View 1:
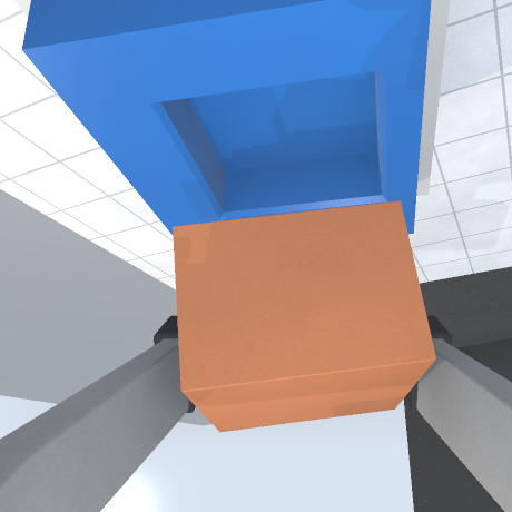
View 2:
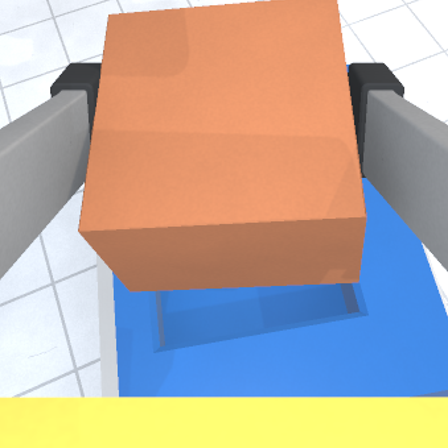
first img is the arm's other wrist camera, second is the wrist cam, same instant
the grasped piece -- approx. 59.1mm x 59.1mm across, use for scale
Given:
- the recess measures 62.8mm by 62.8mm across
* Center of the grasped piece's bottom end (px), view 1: [290, 264]
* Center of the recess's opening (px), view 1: [286, 159]
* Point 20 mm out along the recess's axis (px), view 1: [287, 211]
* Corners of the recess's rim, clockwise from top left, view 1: [160, 107], [377, 76], [382, 199], [223, 216]
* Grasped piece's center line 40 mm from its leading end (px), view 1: [307, 390]
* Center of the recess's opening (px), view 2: [243, 231]
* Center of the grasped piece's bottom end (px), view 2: [240, 182]
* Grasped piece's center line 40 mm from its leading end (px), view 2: [221, 108]
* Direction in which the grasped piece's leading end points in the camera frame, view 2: [0.13, 0.58, 0.81]
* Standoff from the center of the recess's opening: 3.96 cm
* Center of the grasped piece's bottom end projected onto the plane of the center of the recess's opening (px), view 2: [242, 236]
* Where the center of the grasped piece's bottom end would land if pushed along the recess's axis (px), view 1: [287, 156]

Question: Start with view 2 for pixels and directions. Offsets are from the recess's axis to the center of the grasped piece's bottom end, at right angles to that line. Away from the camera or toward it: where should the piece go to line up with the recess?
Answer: Away from it

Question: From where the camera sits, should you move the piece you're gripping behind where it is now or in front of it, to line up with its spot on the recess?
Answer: Behind

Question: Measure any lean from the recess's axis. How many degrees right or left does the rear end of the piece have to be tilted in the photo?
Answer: 6° right.

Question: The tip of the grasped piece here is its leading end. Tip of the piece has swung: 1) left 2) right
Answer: 2

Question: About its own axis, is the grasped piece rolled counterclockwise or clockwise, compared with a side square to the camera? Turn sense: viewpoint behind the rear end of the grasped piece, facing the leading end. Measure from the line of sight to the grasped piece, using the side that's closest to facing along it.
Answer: Clockwise

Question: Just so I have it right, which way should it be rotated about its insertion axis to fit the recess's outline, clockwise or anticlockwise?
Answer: Anticlockwise

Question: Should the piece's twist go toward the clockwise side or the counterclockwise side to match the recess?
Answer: counterclockwise

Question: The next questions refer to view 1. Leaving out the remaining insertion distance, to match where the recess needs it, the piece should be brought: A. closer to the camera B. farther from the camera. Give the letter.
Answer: B
